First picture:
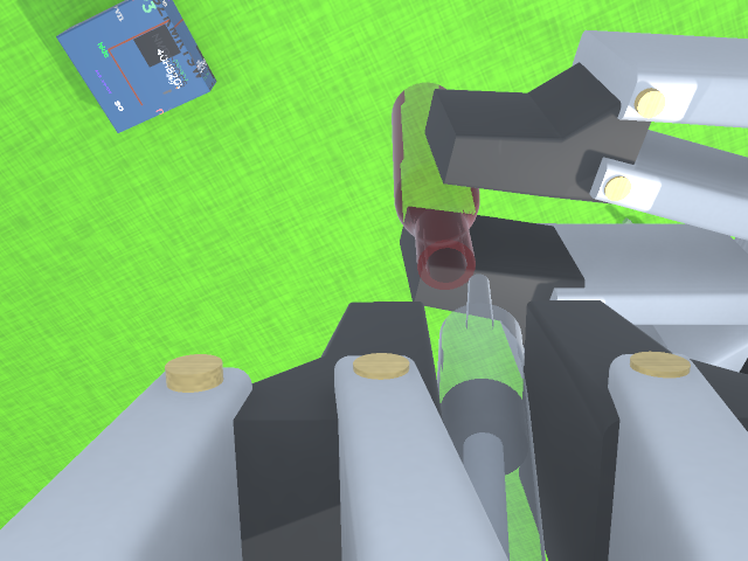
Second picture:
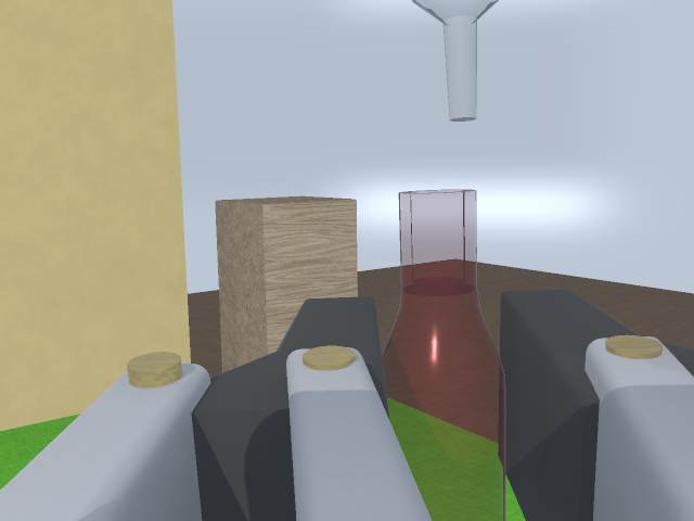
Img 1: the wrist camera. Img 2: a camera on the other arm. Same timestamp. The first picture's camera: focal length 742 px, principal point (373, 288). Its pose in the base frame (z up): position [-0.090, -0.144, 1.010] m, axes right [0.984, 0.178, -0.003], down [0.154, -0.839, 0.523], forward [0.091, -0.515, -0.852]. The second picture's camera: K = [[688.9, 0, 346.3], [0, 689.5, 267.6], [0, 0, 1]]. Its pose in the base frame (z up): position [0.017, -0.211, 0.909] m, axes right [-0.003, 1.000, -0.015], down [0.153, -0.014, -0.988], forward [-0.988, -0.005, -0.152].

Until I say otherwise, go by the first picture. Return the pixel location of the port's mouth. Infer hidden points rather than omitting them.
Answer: (446, 265)
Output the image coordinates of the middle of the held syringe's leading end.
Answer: (478, 282)
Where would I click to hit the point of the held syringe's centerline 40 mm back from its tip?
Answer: (483, 479)
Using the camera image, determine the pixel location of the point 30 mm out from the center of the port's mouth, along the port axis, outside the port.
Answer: (463, 386)
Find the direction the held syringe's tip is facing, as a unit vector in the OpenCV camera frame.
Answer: [0.11, -0.53, 0.84]
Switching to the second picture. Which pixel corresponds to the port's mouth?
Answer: (437, 191)
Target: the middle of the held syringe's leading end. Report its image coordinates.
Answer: (463, 119)
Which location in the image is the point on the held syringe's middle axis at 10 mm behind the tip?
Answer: (460, 31)
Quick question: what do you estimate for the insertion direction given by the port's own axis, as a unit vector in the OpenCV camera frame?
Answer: [0.04, 0.99, 0.15]
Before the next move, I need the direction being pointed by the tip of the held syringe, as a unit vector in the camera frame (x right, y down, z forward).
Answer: [0.04, 1.00, 0.05]
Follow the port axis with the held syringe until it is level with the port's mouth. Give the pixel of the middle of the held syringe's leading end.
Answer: (464, 191)
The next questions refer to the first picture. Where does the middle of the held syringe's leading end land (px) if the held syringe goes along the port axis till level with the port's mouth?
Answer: (473, 255)
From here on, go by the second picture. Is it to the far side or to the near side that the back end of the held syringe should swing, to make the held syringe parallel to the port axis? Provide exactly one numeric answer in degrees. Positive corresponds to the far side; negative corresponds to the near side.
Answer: -6
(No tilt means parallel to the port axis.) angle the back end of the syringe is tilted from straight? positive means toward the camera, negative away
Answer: -6°
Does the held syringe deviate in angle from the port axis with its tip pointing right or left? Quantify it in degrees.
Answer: Right, 1°
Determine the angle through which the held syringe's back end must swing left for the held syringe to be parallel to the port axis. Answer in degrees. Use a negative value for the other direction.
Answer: -1
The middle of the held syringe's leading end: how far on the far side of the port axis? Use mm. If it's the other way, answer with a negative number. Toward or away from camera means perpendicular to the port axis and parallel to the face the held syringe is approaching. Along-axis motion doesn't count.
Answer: -3
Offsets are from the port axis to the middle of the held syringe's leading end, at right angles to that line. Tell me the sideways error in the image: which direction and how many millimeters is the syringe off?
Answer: Right, 3 mm
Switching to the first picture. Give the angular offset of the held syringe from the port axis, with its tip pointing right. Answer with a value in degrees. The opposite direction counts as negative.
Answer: +5
